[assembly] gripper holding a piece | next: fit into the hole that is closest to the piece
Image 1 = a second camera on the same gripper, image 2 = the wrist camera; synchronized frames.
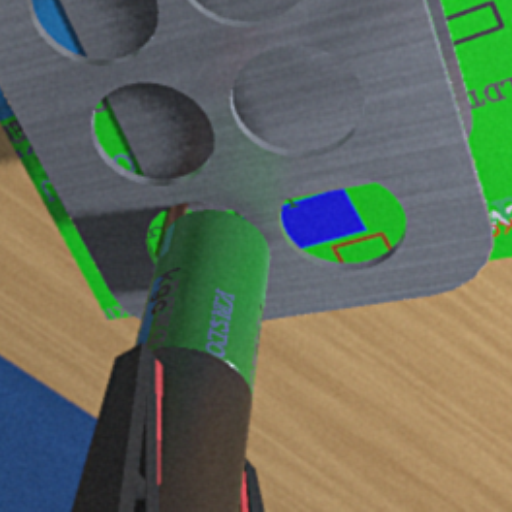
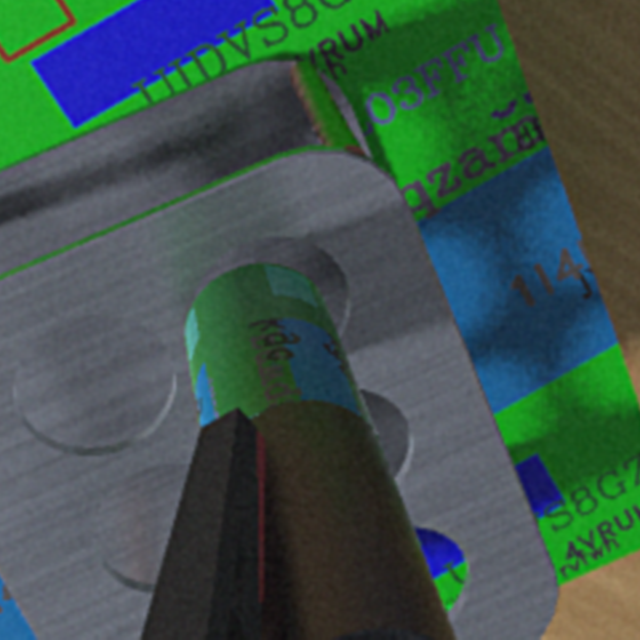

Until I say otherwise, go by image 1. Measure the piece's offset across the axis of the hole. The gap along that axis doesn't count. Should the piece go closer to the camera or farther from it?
Farther
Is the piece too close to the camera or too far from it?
Too close
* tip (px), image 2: x=257, y=327
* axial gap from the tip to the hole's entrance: 2.0 mm
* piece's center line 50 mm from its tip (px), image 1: x=170, y=480
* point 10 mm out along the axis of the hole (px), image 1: x=196, y=284
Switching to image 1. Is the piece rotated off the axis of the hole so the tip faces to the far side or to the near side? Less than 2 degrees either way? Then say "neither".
neither
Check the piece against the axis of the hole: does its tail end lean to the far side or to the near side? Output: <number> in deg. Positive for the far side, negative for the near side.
0
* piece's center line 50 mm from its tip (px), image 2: x=325, y=572
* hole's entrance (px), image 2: x=272, y=309
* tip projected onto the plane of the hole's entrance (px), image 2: x=255, y=320
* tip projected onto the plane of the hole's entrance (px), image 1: x=217, y=243
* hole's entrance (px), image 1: x=204, y=248
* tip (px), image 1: x=215, y=250
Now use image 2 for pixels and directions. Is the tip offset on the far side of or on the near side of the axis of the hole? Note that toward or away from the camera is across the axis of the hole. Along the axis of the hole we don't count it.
far side
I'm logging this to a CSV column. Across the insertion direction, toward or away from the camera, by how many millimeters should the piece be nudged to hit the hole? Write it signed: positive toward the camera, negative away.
0.9
